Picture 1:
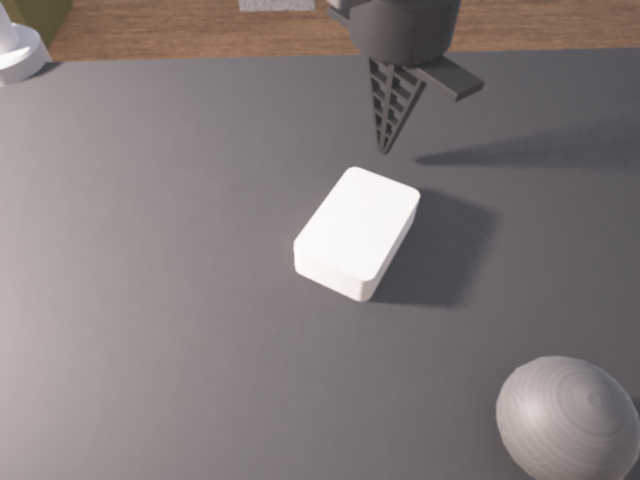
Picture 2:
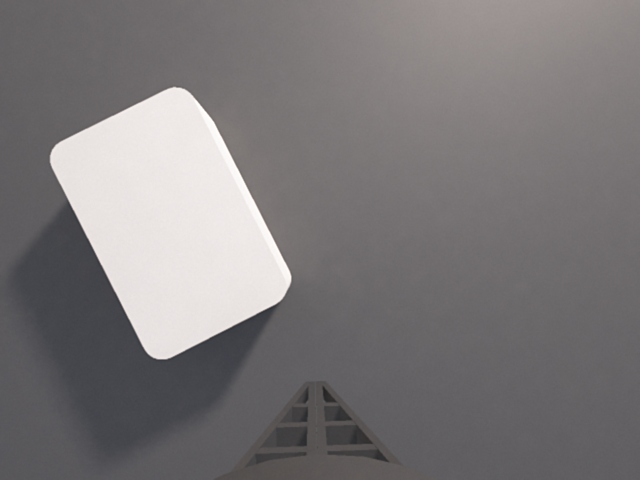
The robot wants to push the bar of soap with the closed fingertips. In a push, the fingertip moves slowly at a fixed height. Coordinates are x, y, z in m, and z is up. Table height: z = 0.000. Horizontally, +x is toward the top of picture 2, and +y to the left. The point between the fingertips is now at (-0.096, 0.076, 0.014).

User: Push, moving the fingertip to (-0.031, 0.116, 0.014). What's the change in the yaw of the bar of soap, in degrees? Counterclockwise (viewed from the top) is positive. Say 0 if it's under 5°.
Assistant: 8
